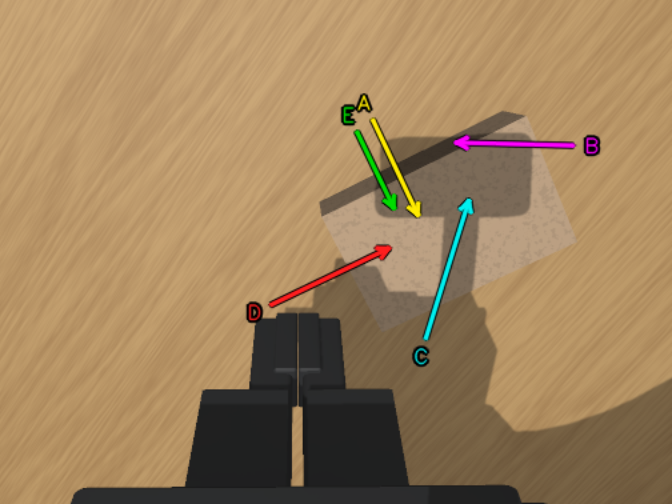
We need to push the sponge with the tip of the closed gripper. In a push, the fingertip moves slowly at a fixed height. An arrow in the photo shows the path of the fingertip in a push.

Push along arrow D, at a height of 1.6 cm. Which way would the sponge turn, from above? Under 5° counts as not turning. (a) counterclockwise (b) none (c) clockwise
b
